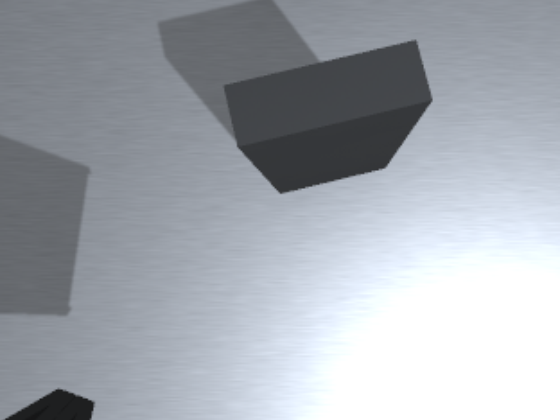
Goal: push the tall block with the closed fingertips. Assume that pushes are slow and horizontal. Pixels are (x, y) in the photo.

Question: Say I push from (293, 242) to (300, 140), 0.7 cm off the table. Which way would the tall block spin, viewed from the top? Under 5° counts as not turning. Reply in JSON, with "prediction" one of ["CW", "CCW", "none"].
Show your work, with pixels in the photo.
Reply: In the photo, it goes mostly up.
The center of mass is at (328, 139). Projected to the push's height, it's at (328, 161).
The push's line passes left of the center of mass.
Pushing up, left of the center of mass, turns it clockwise.
Answer: {"prediction": "CW"}
